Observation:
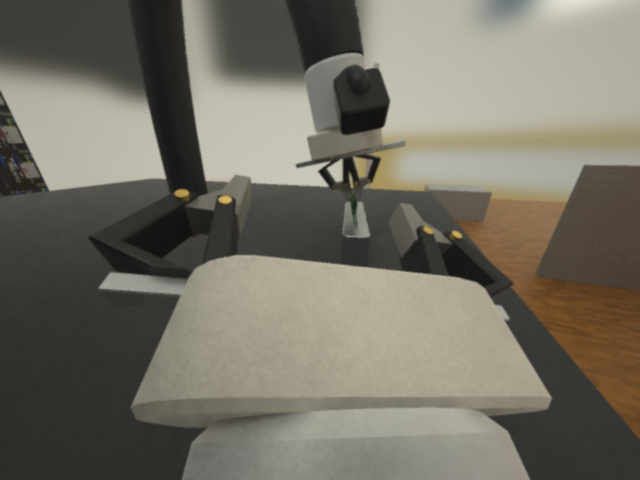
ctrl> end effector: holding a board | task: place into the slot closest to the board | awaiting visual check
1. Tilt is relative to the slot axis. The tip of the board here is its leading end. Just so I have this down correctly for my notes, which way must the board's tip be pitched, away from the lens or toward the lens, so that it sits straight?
Toward
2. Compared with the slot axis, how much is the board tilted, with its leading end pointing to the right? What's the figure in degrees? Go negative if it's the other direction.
+11
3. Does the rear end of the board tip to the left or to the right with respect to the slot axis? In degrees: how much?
11° left
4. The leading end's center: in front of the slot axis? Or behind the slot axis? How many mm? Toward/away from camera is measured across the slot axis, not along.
Can't tell exactly from this view: probably between 7.0 mm in front and 12.0 mm behind. A closer look or another angle would help.
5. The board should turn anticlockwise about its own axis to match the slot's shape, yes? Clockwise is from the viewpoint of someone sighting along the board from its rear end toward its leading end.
yes
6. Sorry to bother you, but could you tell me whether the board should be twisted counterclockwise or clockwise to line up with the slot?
Counterclockwise
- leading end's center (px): (356,213)
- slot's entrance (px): (355,218)
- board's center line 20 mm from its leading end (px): (354,199)
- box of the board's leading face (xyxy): [354, 205, 357, 224]
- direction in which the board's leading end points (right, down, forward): [0.21, 0.89, 0.41]
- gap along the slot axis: 4.1 mm
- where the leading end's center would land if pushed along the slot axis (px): (356,216)
